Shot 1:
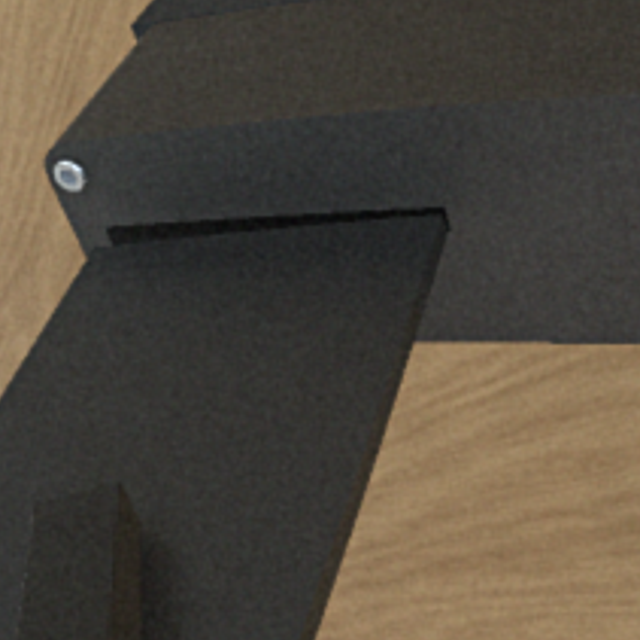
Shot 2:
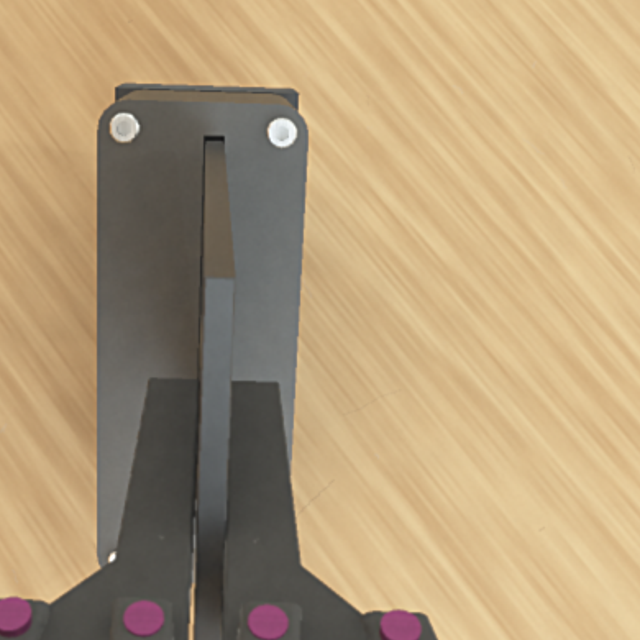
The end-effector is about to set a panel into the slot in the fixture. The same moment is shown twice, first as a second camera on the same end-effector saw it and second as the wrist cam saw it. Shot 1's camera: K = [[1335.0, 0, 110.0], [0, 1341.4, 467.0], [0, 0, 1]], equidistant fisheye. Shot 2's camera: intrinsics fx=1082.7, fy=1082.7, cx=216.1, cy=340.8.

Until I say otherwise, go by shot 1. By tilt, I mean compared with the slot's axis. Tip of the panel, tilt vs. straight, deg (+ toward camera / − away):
-3.5°

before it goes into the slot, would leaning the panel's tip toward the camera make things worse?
no

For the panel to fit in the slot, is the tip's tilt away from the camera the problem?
Yes

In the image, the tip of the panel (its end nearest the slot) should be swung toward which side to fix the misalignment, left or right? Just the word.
right

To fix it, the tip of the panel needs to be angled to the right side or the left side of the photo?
It needs to be angled to the right side.
